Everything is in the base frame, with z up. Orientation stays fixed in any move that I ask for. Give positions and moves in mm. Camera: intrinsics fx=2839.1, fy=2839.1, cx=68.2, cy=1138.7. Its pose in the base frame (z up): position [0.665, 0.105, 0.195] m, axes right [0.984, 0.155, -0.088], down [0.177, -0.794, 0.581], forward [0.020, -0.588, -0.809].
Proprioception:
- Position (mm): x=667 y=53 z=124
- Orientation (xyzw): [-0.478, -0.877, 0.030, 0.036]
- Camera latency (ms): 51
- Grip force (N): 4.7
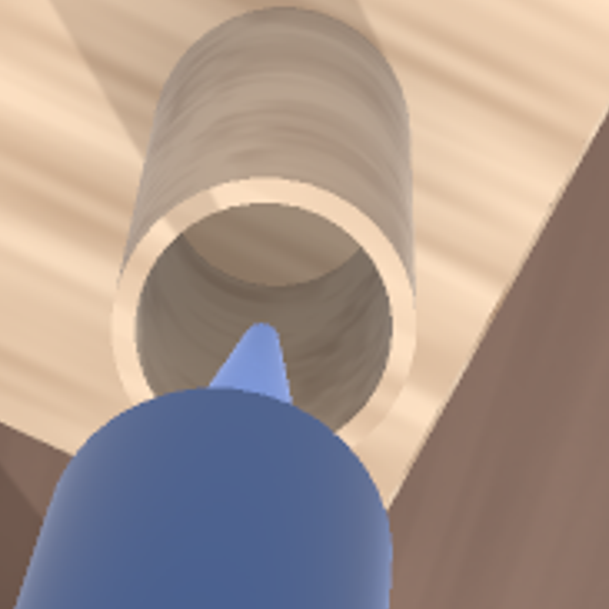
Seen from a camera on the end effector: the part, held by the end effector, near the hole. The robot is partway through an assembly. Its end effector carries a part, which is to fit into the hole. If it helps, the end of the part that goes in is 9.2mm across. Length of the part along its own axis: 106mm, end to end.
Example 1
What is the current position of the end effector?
x=667 y=53 z=124

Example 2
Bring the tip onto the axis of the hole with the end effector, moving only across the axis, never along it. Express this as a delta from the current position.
x=0 y=0 z=0

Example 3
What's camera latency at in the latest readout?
51 ms

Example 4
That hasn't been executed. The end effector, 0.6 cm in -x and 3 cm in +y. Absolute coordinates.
x=661 y=83 z=124
